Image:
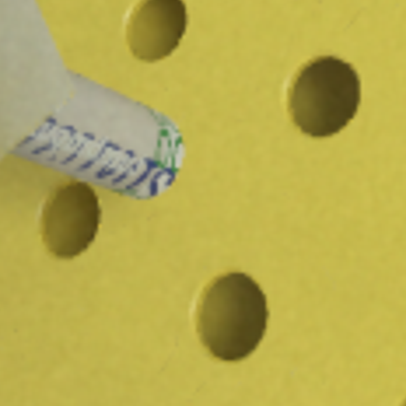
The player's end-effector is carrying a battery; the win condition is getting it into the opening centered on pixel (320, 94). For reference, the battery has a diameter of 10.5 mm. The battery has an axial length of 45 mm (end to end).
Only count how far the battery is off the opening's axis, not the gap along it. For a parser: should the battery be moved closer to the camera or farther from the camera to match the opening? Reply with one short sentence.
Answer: It should be moved closer to the camera.
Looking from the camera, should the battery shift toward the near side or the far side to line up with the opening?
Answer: Near side
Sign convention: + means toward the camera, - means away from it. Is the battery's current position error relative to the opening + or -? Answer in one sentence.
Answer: The error is -.
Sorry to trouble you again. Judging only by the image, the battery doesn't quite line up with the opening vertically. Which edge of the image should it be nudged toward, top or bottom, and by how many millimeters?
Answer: Top, 16 mm
